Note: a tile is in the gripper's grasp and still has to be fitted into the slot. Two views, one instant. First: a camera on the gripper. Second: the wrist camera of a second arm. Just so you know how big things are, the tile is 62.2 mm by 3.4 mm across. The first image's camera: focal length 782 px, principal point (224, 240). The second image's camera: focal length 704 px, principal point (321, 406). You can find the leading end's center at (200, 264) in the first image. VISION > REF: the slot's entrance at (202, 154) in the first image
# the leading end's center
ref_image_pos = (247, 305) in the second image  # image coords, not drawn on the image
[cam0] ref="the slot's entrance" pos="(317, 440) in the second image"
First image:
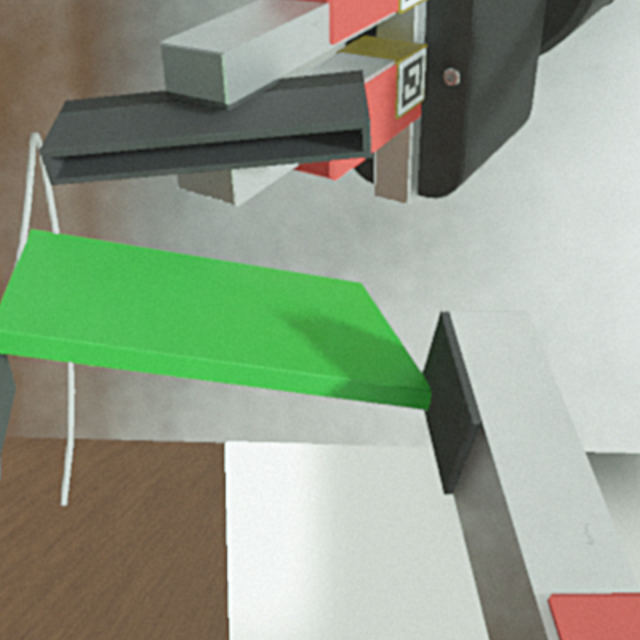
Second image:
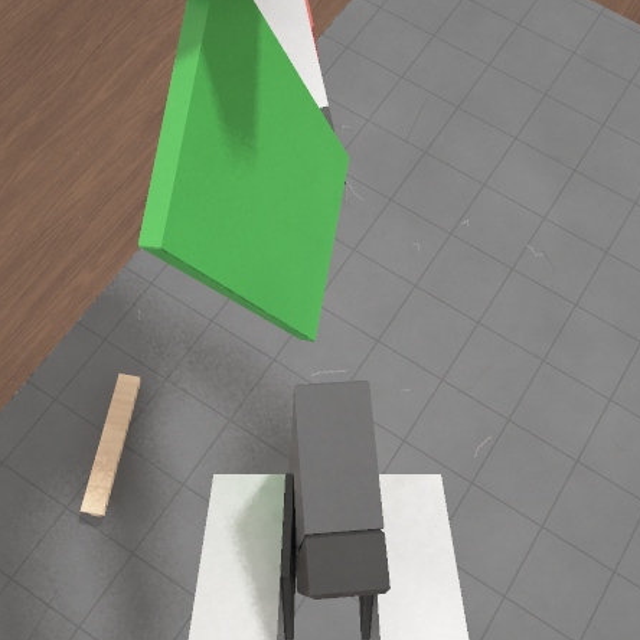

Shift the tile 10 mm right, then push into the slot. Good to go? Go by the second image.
Not yet. Swing the tile's rear end 15 deg left and 12 deg away from the camera, pivoting on its leading end. Twist it 20 deg counterclockwise, as seen from its rear end. Then make that move, and slide it straight in.
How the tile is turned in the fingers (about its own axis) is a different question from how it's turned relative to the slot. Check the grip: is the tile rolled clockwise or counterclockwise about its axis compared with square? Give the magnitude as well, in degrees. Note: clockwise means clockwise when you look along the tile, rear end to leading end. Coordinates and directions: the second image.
clockwise, 12 deg
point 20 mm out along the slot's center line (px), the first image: (192, 209)
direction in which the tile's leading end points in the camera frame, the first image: [-0.10, -0.34, 0.94]
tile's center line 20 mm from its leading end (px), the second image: (270, 190)
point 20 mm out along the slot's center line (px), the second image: (307, 324)
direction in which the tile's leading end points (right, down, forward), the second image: [-0.18, 0.98, -0.05]
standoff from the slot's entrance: 24 mm
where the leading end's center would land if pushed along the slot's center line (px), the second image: (256, 444)
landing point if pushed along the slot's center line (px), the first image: (211, 195)
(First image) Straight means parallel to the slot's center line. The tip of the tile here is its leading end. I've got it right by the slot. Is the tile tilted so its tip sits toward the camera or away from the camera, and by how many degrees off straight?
Tip away from the camera, 18°
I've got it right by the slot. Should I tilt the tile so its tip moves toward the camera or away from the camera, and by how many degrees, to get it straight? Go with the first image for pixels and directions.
Tip toward the camera, 18°
